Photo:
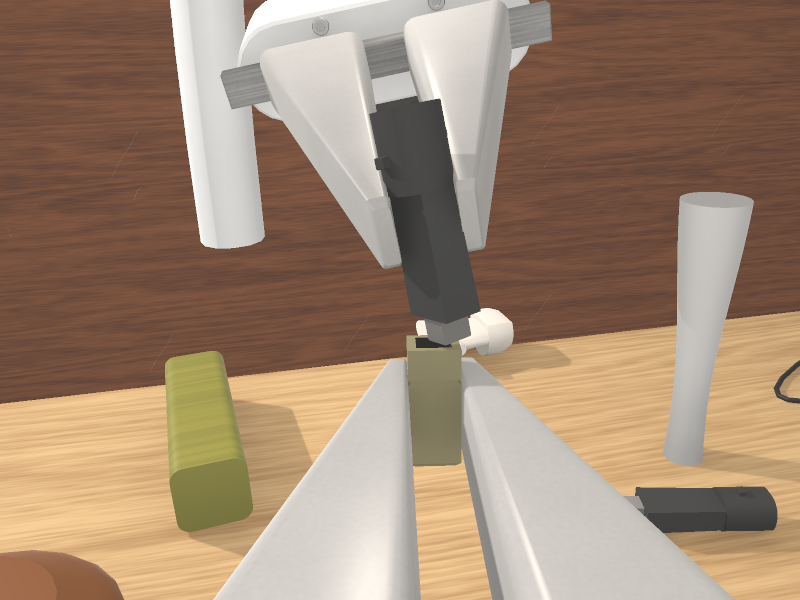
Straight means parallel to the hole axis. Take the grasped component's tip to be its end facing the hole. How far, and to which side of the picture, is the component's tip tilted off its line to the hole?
11° to the right

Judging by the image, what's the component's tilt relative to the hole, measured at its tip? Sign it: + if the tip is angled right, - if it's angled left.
11°

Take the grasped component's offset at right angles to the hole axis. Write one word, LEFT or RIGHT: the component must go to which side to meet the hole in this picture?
LEFT

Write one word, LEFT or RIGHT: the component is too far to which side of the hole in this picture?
RIGHT

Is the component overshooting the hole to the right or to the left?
right

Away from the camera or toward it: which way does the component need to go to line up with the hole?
away

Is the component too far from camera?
No

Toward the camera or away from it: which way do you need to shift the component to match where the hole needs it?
Away
